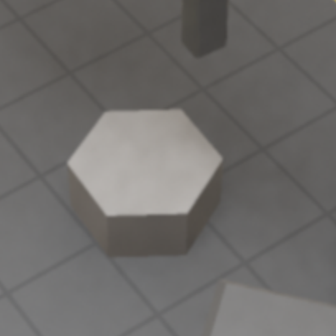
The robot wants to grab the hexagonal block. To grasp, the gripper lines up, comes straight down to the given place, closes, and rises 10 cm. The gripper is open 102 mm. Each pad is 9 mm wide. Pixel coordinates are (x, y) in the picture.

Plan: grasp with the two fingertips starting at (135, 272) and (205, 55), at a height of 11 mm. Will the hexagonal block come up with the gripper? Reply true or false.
true
